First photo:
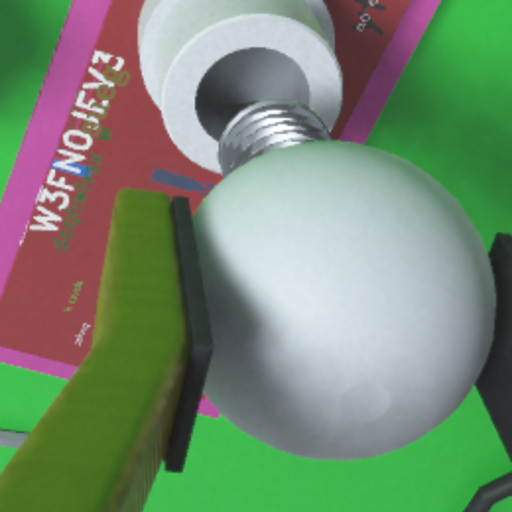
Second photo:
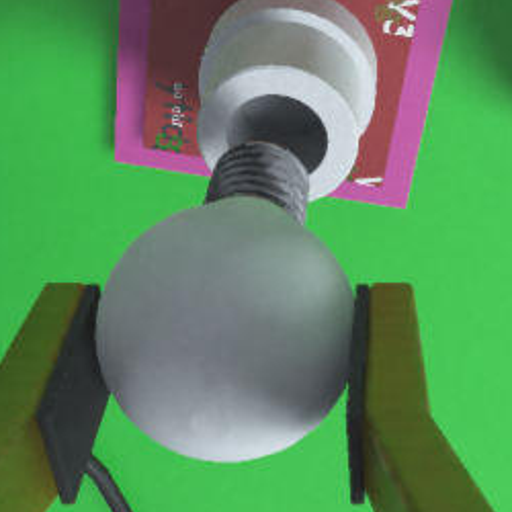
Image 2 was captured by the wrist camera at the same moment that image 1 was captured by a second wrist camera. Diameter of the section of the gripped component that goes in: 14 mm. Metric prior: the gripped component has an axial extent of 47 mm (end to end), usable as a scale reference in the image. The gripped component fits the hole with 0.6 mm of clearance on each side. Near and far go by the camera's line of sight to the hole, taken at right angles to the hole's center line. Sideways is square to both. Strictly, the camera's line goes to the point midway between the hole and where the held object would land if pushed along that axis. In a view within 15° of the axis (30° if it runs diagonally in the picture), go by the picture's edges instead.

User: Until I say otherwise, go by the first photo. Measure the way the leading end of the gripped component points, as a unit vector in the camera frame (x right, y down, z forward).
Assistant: [0.00, -0.47, 0.88]

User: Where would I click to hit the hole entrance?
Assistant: (252, 99)

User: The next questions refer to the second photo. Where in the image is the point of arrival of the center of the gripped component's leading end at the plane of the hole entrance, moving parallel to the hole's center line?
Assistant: (270, 137)

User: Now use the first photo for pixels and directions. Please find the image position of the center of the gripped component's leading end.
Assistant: (272, 146)

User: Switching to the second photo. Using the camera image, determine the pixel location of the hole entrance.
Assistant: (277, 139)

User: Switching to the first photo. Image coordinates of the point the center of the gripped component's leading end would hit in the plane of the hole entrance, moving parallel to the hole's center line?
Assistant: (258, 103)

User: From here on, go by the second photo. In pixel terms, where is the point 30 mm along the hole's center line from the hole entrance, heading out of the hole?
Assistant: (252, 259)

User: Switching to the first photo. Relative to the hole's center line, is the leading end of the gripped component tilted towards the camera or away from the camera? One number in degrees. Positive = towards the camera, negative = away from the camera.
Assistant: -1

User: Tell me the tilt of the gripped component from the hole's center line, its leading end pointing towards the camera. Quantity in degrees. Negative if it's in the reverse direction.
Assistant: -1

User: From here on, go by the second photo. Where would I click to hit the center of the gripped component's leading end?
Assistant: (261, 180)

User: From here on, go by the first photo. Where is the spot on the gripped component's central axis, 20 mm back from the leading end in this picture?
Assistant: (304, 232)

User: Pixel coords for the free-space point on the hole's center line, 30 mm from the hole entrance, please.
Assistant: (291, 221)

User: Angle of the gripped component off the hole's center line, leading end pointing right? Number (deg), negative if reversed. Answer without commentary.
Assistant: -1

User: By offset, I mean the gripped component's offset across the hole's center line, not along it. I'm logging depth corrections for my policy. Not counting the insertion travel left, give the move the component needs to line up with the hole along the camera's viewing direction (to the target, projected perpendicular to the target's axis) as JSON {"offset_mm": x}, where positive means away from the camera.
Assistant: {"offset_mm": -0.8}

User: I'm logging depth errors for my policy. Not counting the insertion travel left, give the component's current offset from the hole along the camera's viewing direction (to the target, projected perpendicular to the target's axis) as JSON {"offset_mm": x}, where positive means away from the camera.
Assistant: {"offset_mm": 0.8}

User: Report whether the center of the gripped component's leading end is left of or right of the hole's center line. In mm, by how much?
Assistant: 0.6 mm right

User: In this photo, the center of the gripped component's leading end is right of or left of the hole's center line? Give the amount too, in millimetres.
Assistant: 0.6 mm right

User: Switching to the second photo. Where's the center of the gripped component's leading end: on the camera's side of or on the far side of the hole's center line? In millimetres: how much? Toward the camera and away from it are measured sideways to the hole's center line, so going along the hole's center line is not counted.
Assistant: 0.2 mm to the camera's side

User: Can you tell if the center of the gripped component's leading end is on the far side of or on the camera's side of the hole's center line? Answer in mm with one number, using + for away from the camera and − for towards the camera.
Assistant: -0.2
